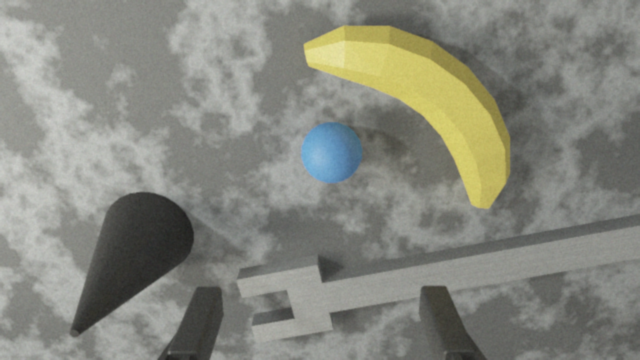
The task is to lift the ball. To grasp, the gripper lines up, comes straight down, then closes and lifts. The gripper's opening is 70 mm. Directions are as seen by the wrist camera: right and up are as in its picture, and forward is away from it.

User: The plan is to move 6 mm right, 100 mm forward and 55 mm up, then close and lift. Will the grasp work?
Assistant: Yes.

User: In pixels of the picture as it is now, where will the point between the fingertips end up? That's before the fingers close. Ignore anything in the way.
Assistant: (331, 158)

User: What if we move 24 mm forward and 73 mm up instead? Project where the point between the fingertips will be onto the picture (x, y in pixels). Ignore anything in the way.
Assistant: (321, 105)

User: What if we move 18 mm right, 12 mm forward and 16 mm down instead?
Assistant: (367, 333)

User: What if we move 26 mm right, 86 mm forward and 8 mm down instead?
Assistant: (368, 274)

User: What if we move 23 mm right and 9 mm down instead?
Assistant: (385, 325)
